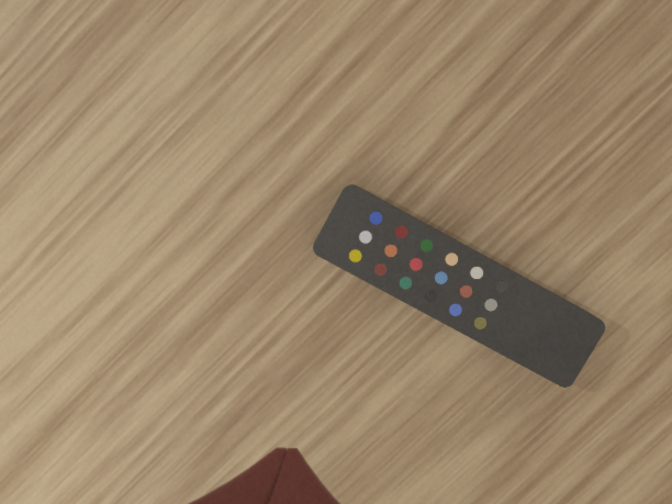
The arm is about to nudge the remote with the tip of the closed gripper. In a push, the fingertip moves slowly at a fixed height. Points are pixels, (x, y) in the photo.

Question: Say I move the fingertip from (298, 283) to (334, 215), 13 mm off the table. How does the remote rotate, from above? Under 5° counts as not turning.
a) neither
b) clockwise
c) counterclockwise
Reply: b
